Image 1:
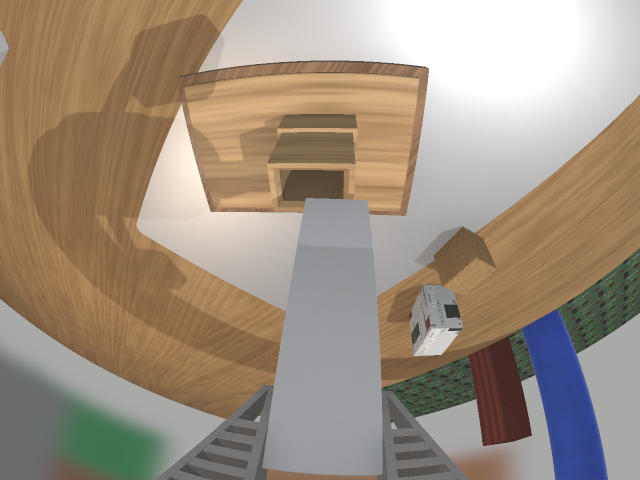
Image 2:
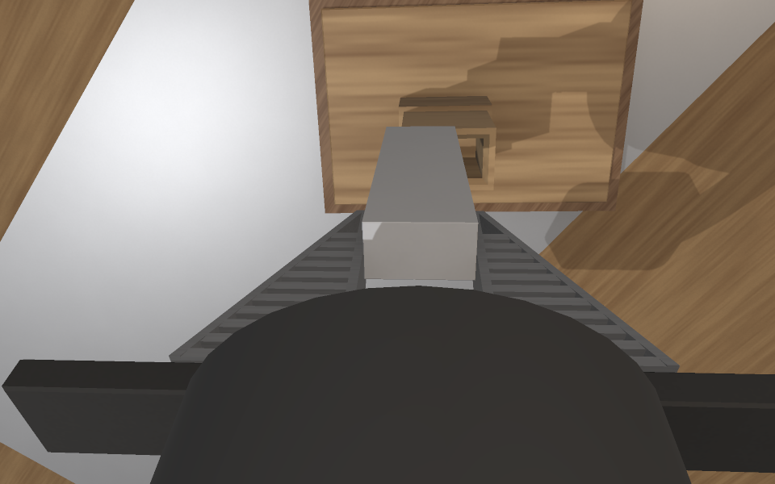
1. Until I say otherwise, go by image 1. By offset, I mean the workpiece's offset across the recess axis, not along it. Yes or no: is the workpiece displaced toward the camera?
No
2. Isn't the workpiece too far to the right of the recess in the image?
Yes
